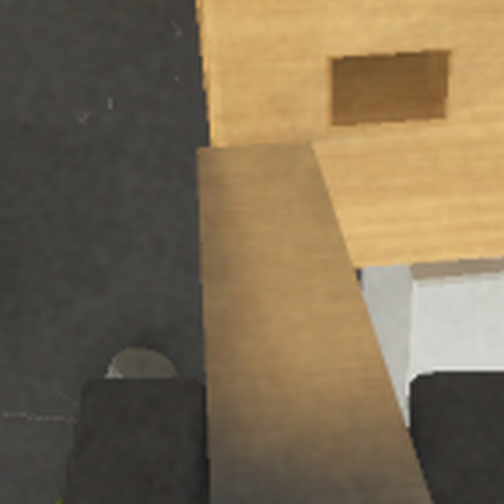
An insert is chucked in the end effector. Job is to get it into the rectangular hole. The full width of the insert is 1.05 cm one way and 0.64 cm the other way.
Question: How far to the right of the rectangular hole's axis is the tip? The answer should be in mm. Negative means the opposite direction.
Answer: -14

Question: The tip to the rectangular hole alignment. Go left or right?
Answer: Right

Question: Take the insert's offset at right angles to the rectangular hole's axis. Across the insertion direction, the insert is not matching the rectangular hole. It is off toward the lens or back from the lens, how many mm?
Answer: Back from the lens, 3 mm.

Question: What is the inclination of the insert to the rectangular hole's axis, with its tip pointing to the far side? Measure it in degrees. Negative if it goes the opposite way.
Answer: 16

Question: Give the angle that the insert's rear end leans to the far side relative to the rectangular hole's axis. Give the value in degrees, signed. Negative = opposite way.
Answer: -16

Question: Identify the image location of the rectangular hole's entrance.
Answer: (389, 91)

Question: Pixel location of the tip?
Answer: (256, 178)

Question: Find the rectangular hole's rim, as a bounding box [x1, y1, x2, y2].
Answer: [330, 51, 451, 129]

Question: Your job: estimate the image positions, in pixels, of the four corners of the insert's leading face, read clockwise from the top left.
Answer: (196, 148), (311, 140), (313, 208), (202, 215)

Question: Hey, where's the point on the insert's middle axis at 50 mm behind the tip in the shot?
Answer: (302, 439)

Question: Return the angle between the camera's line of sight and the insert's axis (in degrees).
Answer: 17 degrees

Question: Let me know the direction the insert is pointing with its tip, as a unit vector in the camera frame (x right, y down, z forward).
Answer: [-0.10, -0.51, 0.85]

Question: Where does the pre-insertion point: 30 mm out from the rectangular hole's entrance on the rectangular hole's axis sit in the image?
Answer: (451, 293)

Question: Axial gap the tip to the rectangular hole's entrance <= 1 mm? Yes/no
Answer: No

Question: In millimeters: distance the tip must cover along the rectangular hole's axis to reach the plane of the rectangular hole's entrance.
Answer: 5 mm

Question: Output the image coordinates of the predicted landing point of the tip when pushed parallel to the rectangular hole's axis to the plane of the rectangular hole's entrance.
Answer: (251, 148)
